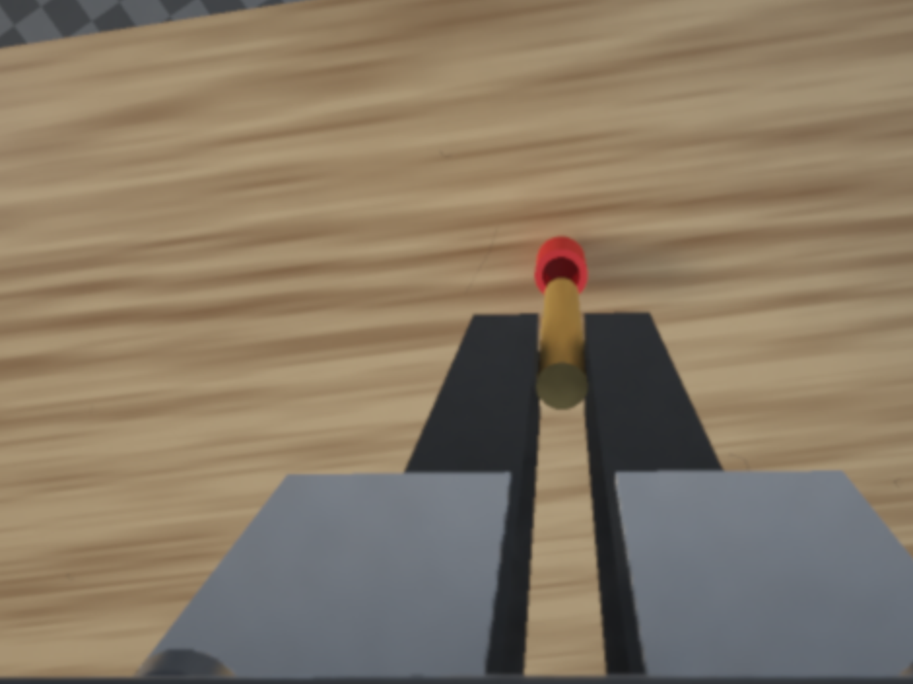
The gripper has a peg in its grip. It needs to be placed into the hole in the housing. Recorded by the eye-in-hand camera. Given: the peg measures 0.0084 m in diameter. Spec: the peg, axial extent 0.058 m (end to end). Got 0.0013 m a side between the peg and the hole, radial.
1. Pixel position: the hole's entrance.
(561, 275)

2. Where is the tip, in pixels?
(561, 295)

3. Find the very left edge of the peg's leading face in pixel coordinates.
(544, 295)

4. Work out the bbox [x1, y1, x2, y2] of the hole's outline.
[542, 256, 580, 294]

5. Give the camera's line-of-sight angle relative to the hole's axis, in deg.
13.3°

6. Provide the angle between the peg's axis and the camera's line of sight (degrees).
15.0°

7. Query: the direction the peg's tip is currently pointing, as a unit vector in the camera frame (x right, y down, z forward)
[0.02, -0.28, 0.96]

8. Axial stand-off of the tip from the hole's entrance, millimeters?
Unclear when looking along the axis: roughly 10 to 29 mm. A side view would settle it.

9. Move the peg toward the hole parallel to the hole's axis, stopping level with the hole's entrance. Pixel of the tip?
(561, 271)

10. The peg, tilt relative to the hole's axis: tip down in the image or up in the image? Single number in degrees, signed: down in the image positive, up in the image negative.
0.0

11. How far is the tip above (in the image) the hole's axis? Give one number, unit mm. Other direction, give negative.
+1

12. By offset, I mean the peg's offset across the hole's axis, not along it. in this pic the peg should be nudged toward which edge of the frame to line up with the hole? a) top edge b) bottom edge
b
